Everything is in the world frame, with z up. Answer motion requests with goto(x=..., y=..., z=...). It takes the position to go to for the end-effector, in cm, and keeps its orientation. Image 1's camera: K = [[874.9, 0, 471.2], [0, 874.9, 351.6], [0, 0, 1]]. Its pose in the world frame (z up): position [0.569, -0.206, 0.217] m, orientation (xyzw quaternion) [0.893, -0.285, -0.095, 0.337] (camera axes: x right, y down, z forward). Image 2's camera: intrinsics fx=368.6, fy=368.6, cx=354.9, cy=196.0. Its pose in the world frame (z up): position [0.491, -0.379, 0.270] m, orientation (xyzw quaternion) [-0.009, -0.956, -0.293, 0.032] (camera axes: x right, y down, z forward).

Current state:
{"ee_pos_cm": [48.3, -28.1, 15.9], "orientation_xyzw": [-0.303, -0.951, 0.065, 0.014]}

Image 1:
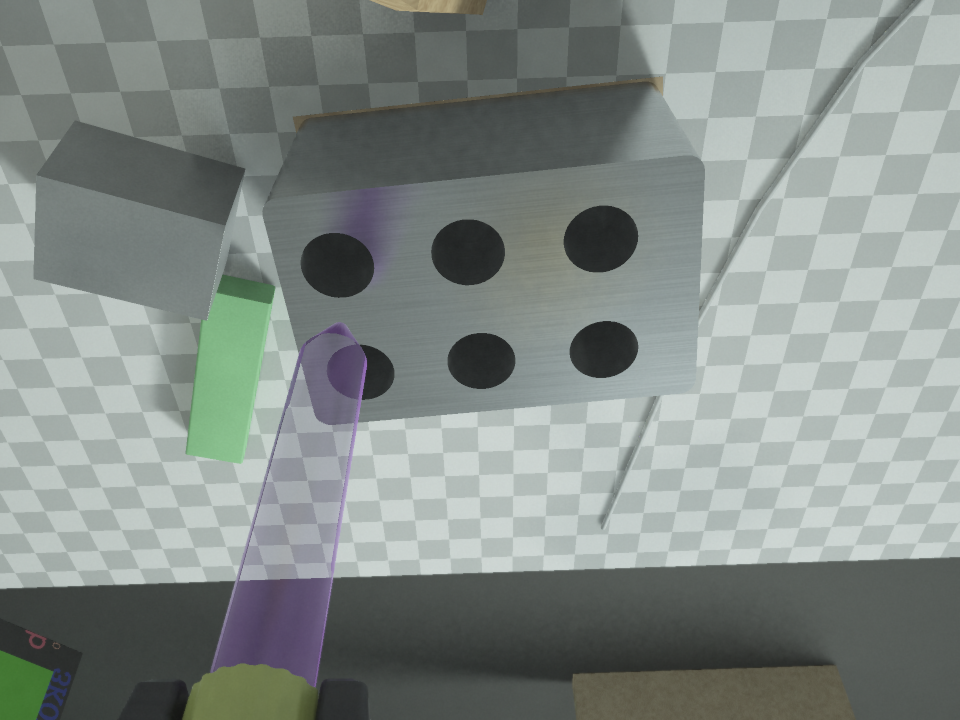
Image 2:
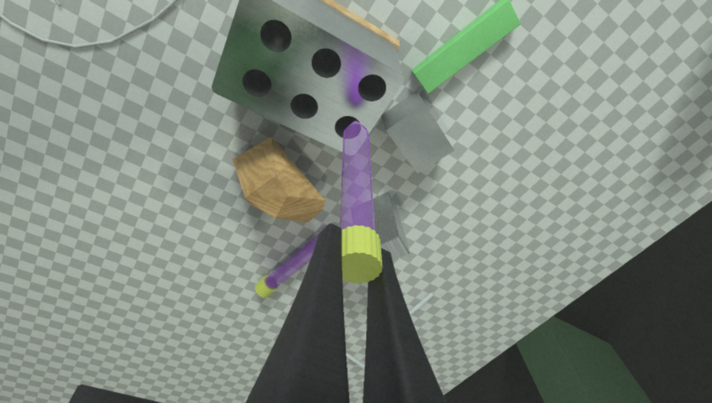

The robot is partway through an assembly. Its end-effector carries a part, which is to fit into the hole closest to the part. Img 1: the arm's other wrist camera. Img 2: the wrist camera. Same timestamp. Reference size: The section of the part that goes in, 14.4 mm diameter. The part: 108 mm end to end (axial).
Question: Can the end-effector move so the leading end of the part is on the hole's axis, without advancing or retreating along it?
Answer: goto(x=48.8, y=-27.2, z=15.8)
